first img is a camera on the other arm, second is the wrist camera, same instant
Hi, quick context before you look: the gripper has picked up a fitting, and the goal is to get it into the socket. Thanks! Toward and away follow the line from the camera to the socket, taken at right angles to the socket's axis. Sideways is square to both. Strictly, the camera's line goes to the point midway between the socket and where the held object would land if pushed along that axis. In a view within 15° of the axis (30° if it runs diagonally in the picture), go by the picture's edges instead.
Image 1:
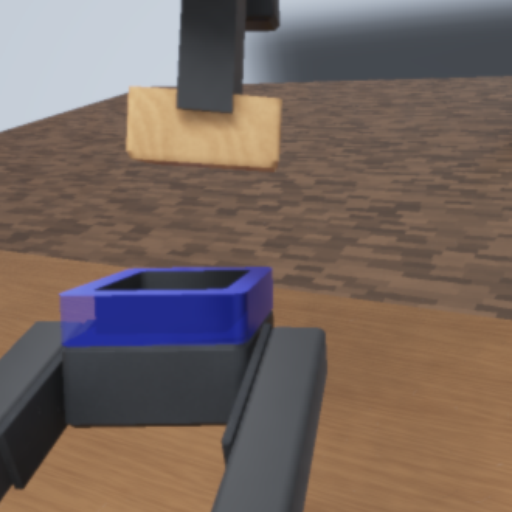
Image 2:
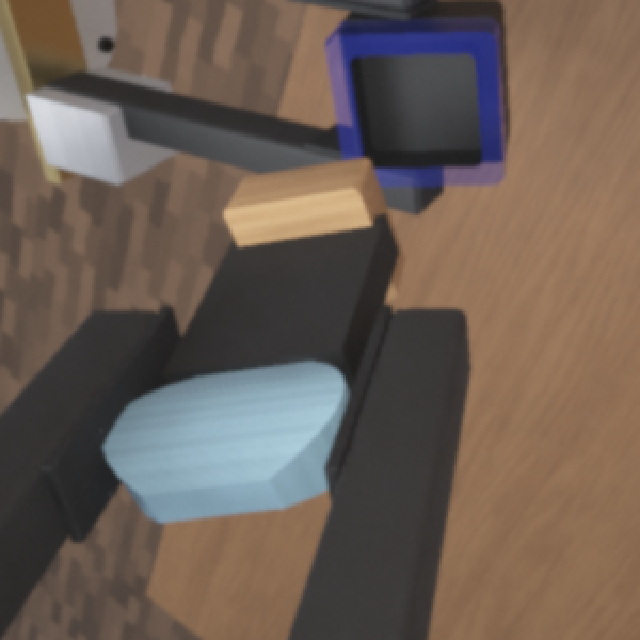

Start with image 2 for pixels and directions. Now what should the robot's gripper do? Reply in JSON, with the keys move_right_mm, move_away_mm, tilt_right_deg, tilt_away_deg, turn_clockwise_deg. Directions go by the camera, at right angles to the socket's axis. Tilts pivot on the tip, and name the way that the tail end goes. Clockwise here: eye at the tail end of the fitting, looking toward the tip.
{"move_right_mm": 7.1, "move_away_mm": -15.9, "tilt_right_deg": -3, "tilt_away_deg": -3, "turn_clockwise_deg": 9}

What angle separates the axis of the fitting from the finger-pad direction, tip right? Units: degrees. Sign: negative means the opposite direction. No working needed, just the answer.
-1

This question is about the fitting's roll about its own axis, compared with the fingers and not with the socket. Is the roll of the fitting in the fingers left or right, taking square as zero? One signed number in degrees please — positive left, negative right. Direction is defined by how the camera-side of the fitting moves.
9
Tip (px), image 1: (211, 166)
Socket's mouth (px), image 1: (179, 279)
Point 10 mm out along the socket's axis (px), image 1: (177, 229)
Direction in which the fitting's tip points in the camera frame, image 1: [-0.06, 1.00, 0.05]
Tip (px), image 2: (328, 218)
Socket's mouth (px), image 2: (417, 113)
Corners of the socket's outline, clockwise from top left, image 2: (348, 56), (474, 53), (482, 167), (364, 169)
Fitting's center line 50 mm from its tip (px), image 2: (235, 445)
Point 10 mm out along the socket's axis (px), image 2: (409, 134)
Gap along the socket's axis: 22.2 mm
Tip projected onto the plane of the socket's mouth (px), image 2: (356, 162)
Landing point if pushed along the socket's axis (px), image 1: (214, 291)
